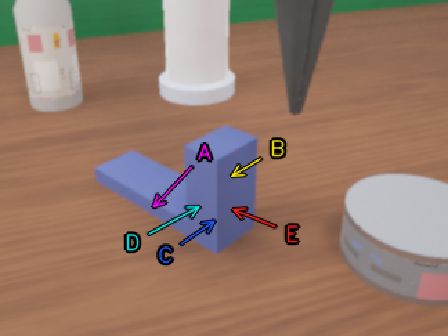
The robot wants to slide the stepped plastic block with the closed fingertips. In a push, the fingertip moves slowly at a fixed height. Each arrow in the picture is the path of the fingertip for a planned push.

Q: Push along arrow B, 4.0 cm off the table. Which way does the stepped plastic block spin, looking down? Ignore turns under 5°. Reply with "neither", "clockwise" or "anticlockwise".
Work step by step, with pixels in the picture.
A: The push goes from (260, 158) to (232, 176).
In the picture, it goes mostly left.
The center of mass is at (192, 188). Projected to the push's height, it's at (192, 168).
The push's line passes below the center of mass.
Pushing left, below the center of mass, turns it clockwise.
Answer: clockwise
